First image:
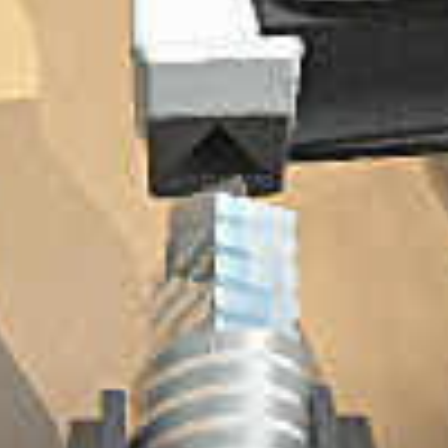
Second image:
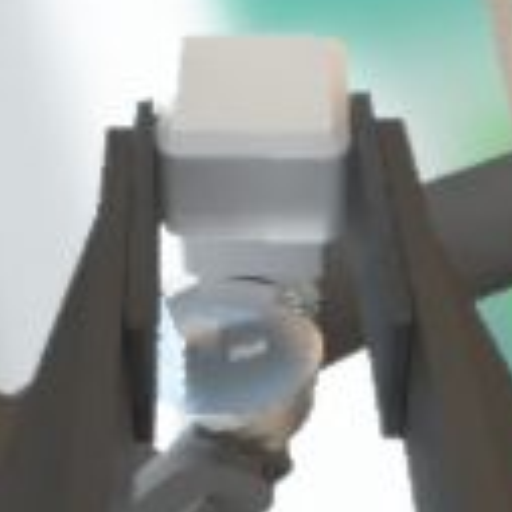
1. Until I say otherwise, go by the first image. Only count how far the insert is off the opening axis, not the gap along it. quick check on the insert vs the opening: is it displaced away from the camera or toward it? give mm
toward the camera, 1.9 mm
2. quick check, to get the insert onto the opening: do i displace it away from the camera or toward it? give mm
away from the camera, 1.9 mm
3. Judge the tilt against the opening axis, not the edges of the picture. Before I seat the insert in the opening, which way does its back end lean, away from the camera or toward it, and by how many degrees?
Toward the camera, by 3 degrees.
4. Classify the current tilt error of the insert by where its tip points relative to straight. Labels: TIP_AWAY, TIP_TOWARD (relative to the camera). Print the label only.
TIP_AWAY
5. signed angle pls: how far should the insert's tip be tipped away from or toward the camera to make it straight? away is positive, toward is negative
-3°
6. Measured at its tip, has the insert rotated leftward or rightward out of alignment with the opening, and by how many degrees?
Rightward, 2°
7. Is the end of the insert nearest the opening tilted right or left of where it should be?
right
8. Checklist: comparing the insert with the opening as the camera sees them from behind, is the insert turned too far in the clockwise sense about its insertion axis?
Yes
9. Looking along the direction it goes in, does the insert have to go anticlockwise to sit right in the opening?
Yes
